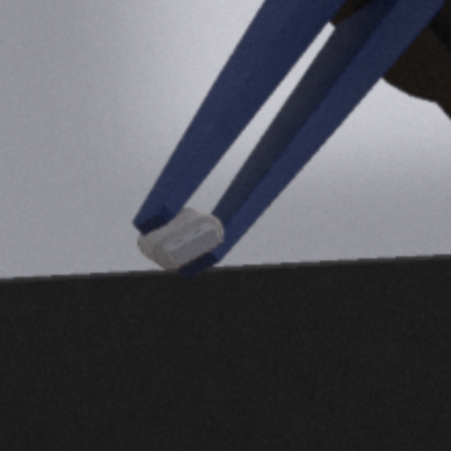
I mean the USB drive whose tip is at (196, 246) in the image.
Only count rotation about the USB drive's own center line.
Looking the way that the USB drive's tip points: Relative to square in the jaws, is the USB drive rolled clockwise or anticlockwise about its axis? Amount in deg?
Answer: Anticlockwise, 16°
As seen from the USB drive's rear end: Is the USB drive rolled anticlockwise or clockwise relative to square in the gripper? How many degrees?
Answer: Anticlockwise, 16°
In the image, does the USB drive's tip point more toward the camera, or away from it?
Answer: Toward
